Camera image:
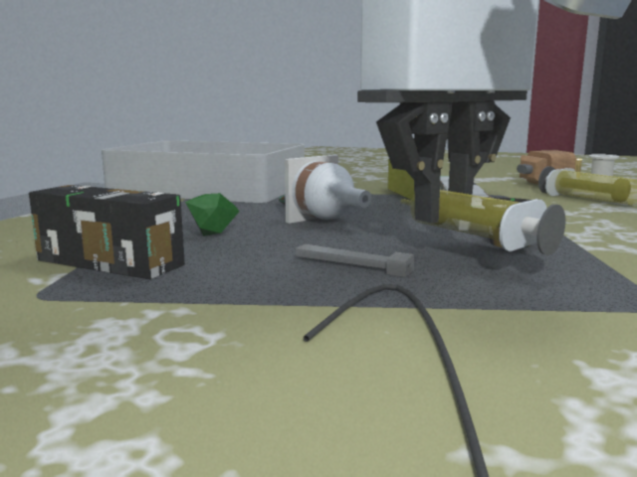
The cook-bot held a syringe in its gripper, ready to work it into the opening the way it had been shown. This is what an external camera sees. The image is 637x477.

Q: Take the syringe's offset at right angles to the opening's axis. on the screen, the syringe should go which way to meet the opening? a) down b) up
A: a
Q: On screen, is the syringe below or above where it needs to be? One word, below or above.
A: above
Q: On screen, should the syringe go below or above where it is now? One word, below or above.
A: below
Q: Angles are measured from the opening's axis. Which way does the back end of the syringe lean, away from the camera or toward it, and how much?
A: Away from the camera, 2.5 degrees.
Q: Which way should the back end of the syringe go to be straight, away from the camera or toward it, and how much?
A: Toward the camera, 2.5 degrees.
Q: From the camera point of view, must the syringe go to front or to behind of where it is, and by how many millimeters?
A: To behind, 3.8 mm
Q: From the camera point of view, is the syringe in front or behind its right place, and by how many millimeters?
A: In front, 3.8 mm
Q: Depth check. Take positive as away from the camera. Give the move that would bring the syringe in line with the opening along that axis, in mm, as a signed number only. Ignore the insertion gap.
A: +3.8
